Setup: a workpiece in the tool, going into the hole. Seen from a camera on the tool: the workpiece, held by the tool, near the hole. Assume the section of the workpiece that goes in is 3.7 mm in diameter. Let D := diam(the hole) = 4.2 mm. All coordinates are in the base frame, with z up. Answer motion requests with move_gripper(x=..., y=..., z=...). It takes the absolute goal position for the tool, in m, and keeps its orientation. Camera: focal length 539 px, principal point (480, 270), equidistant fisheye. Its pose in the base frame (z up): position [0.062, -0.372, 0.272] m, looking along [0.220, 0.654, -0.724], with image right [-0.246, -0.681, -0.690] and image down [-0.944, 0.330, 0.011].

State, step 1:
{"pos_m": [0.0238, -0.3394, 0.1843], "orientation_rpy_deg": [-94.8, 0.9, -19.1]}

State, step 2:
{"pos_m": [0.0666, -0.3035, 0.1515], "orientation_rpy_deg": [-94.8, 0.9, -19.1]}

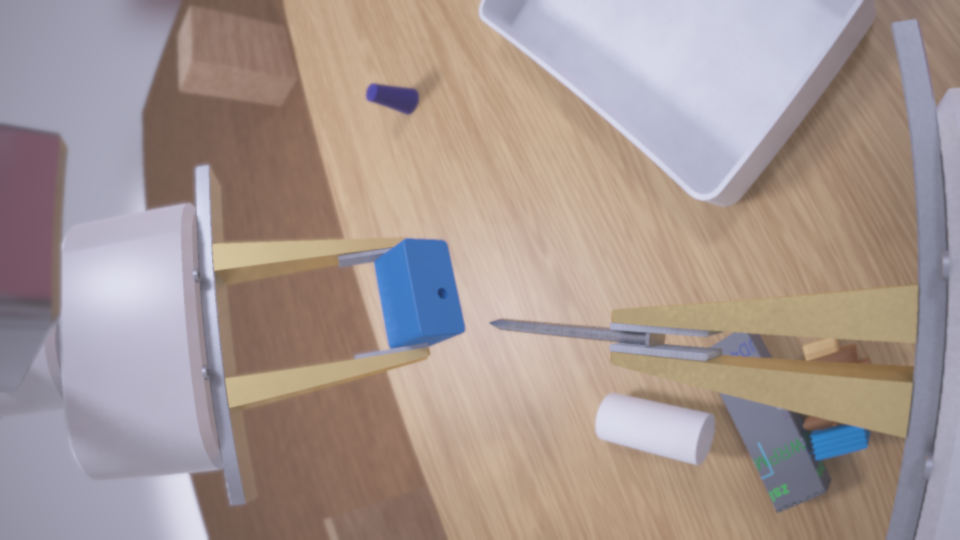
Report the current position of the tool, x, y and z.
[0.0666, -0.3035, 0.1515]
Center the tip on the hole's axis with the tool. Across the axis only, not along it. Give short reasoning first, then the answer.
Now at [0.0666, -0.3035, 0.1515]
Move by [0.0158, 0.0000, -0.0001]
x: 0.0666 + 0.0158 = 0.0824
y: -0.3035 + 0.0000 = -0.3035
z: 0.1515 - 0.0001 = 0.1514
=> move_gripper(x=0.0824, y=-0.3035, z=0.1514)
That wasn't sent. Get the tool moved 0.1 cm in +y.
move_gripper(x=0.0666, y=-0.3025, z=0.1515)
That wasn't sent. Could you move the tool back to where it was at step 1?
move_gripper(x=0.0238, y=-0.3394, z=0.1843)
